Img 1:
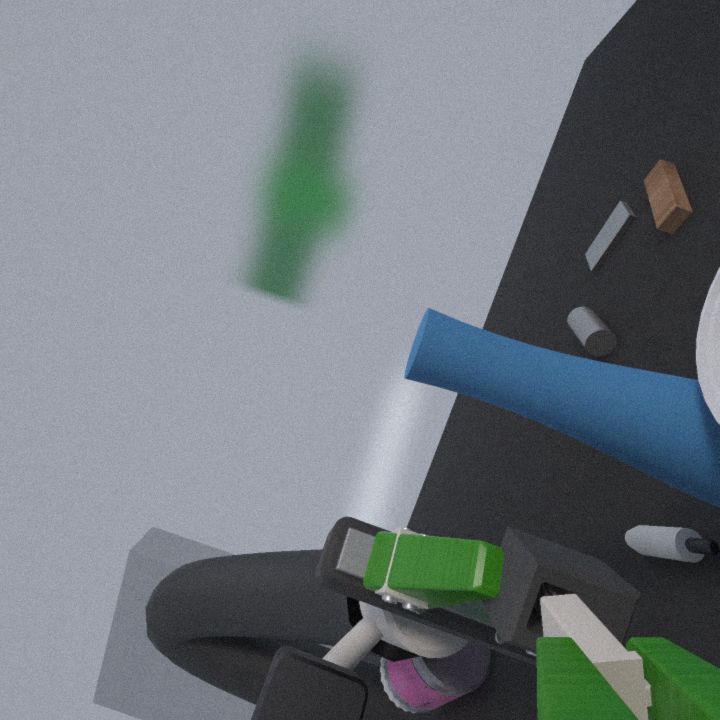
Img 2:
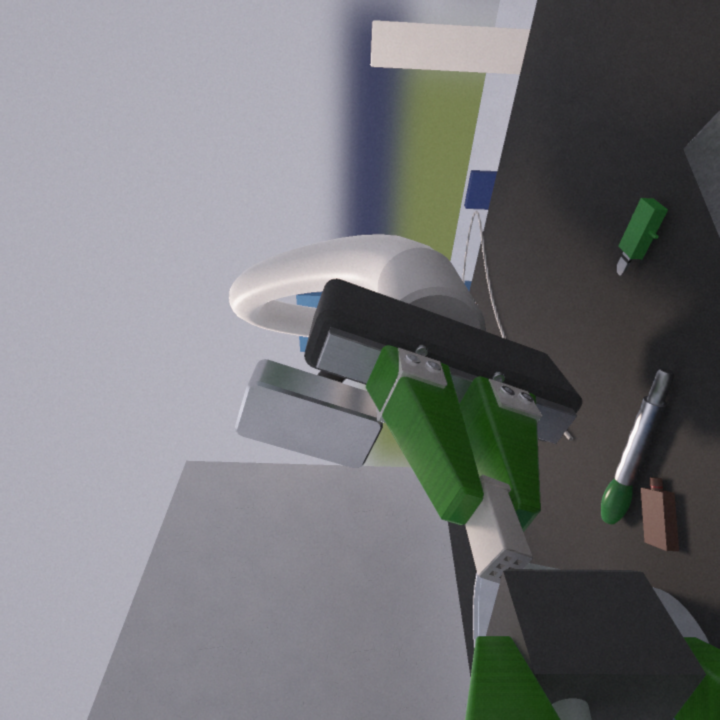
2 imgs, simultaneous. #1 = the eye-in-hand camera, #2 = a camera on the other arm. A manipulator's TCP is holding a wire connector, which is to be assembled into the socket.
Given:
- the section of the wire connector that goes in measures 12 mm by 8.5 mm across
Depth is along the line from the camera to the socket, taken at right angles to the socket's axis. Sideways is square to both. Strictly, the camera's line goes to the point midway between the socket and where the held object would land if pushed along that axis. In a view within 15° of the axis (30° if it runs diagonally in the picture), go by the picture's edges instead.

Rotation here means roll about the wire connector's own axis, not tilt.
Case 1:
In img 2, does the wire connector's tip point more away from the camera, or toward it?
toward
